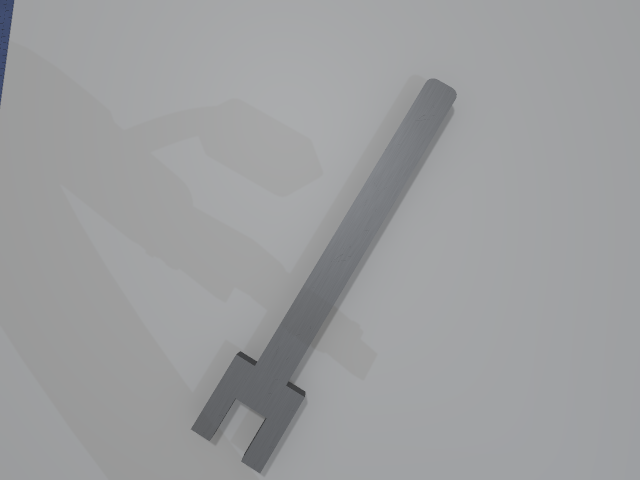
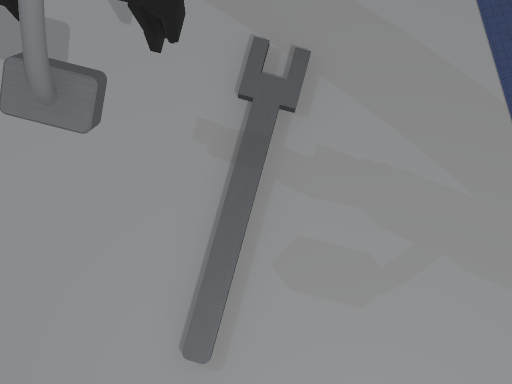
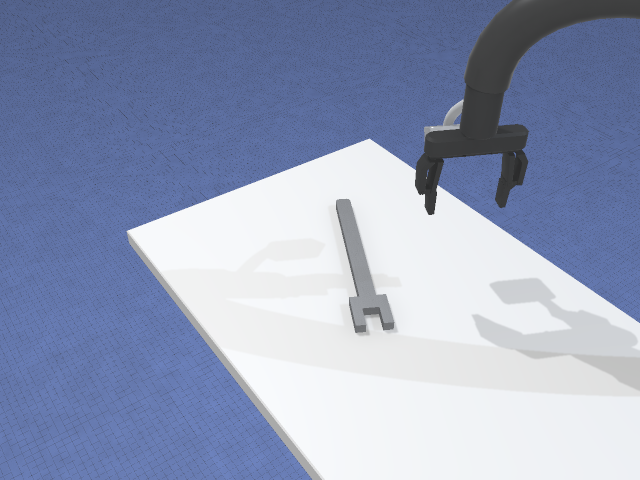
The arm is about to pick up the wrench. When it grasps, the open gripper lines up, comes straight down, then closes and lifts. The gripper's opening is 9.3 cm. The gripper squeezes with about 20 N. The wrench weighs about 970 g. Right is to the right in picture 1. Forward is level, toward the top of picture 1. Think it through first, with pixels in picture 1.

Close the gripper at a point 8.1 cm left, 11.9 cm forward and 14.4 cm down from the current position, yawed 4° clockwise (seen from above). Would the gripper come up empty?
Open fingertips: (275, 244) and (386, 314)
Their height above the table: 0.7 cm
Way in: clear.
The fingers overlap it by 0.8 cm from their tips.
Width at the pads: 2.5 cm
Once gripped, the pads press on it head-on.
Weight: about 970 g
Center of mass: (329, 276), 0.1 cm horizontally from the middle of where it's gripped
The pads can hold that.
Answer: No
